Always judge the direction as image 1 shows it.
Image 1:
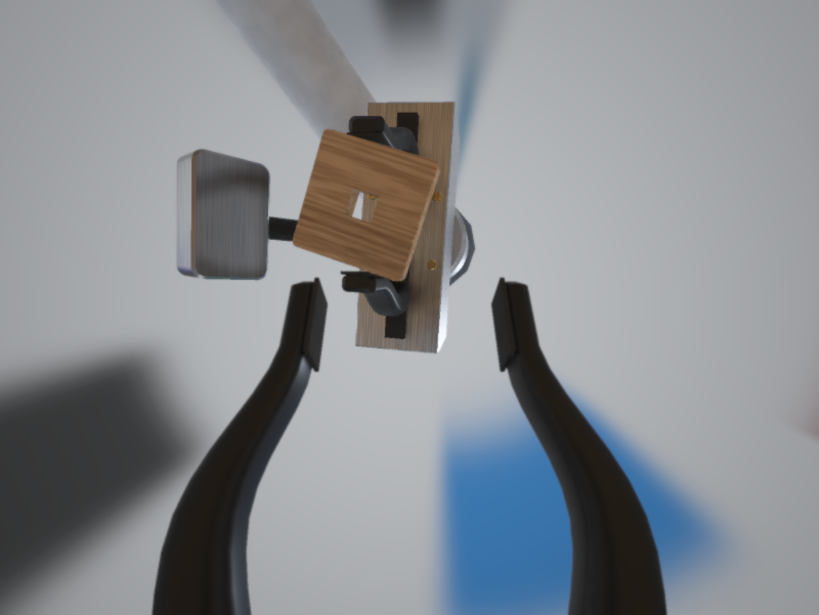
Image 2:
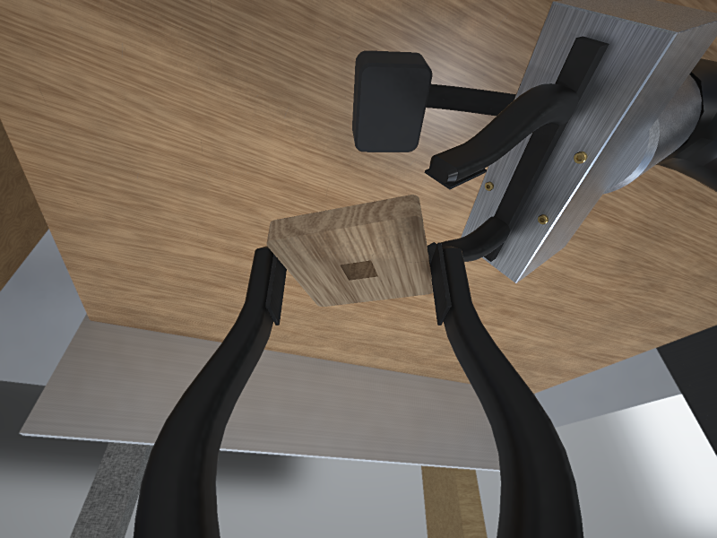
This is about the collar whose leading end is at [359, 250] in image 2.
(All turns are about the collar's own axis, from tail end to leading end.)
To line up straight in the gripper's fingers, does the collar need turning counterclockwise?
Yes
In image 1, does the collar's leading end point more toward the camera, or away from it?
Toward
